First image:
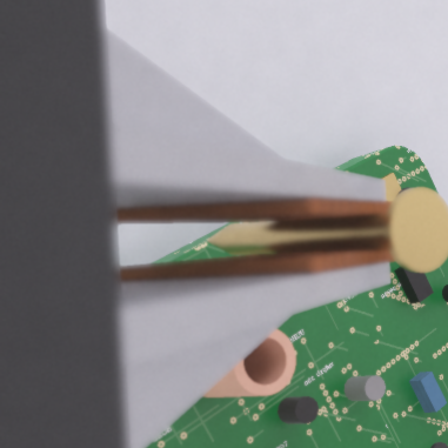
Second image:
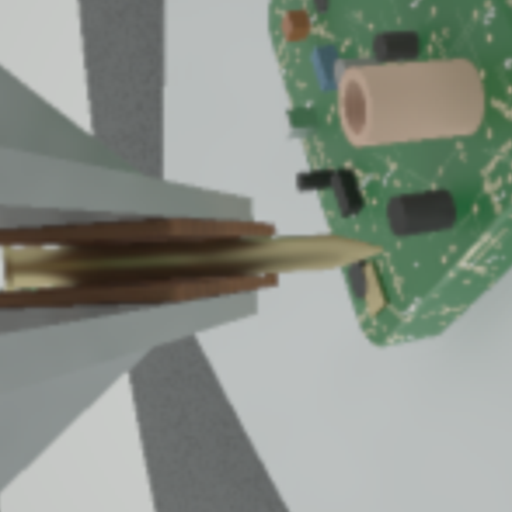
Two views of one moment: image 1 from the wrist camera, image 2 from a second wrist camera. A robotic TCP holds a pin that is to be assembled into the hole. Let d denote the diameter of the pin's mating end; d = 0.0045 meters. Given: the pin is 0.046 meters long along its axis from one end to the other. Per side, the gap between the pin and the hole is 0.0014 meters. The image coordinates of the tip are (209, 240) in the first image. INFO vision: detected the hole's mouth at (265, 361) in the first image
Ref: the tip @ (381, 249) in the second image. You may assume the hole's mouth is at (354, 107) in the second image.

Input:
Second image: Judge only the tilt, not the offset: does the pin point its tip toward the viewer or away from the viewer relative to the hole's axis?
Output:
toward
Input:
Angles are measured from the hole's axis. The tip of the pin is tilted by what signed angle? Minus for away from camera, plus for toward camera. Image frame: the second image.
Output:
+3°
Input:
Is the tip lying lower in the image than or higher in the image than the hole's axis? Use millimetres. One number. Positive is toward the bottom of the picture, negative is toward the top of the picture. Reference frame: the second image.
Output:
18.8
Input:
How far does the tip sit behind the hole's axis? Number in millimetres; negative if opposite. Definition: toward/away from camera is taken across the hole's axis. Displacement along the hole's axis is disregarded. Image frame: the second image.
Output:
-9.1
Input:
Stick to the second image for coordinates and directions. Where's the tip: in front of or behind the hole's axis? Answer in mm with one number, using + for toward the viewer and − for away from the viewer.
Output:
9.1
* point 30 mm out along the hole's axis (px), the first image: (381, 351)
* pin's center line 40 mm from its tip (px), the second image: (57, 266)
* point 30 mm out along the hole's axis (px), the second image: (134, 132)
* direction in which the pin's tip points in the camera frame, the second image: [0.90, -0.05, 0.43]
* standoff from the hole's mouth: 2.9 mm
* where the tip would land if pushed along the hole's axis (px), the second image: (402, 245)
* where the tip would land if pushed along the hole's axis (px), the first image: (200, 243)
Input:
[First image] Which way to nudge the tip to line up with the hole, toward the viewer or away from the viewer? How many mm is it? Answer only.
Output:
away, 7.4 mm
